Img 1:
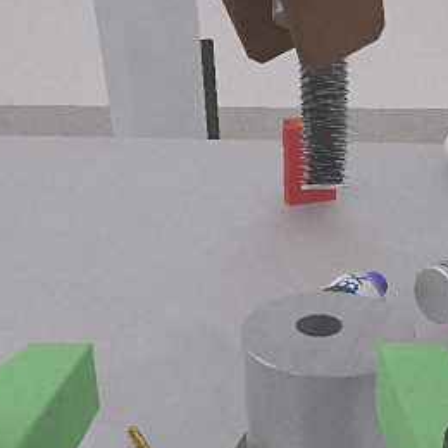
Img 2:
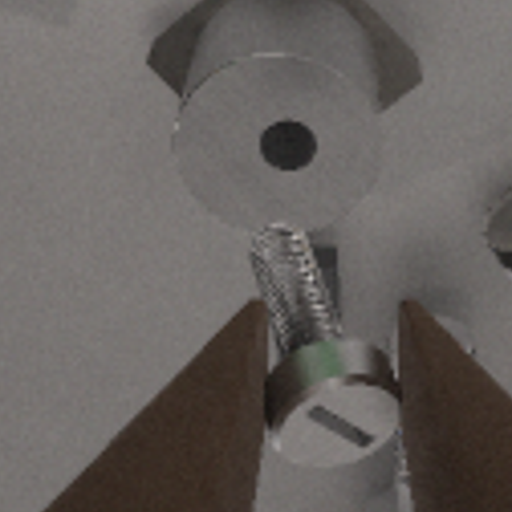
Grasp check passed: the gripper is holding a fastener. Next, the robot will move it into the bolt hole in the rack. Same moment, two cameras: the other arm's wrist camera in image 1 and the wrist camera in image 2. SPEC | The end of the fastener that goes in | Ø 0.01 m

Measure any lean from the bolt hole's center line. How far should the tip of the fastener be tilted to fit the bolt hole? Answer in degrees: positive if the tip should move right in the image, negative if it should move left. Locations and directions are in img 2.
+15°
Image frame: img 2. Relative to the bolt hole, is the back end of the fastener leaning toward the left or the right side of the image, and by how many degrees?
Toward the right side, 15 degrees
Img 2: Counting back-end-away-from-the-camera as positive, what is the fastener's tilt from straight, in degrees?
6 degrees
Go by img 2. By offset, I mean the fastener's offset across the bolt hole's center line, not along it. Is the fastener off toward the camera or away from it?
away
